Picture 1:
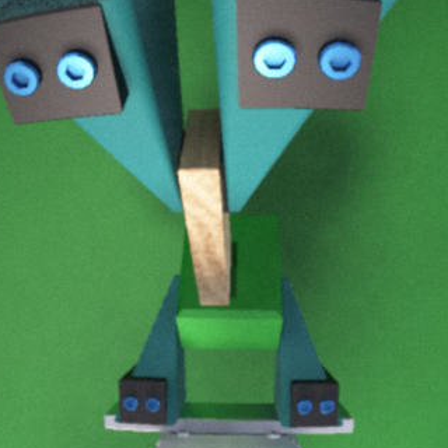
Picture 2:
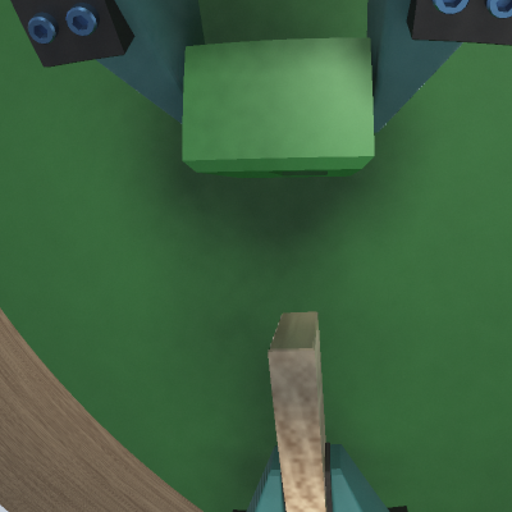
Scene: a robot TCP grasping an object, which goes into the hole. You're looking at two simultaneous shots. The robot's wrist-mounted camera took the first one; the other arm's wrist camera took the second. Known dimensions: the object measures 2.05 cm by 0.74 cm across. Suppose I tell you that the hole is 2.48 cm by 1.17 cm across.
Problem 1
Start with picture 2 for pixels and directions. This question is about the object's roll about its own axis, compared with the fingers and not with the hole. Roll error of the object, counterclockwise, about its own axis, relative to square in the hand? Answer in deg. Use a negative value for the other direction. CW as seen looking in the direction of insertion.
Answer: 0
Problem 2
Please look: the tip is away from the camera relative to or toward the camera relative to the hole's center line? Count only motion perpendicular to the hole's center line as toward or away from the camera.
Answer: toward
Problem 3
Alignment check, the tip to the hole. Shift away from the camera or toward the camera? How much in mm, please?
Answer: away, 23 mm
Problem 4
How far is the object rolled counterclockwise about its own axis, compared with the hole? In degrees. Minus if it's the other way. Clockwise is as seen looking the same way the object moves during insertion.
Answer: 0
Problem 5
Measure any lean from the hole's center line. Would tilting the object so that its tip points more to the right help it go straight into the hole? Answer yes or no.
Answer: yes
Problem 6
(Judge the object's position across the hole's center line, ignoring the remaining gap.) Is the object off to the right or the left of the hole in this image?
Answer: The left
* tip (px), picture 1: [216, 273]
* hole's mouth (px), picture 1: [220, 268]
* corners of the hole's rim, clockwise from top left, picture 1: [205, 241], [237, 241], [236, 298], [202, 297]
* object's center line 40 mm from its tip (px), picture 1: [204, 160]
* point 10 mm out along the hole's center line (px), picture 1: [219, 250]
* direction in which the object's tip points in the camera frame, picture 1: [0.01, 0.57, 0.82]
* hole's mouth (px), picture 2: [302, 173]
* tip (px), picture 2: [295, 328]
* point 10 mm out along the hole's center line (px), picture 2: [302, 217]
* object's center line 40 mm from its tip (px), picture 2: [309, 494]
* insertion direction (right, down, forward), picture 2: [-0.02, -1.00, 0.00]
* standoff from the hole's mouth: 29 mm
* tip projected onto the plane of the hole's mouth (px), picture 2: [292, 168]
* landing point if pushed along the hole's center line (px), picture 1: [218, 324]
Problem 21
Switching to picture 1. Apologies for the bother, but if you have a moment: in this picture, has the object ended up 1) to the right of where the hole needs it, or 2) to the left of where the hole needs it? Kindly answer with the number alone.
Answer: 2
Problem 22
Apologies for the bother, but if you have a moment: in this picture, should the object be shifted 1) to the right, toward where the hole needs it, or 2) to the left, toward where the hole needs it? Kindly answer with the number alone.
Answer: 1
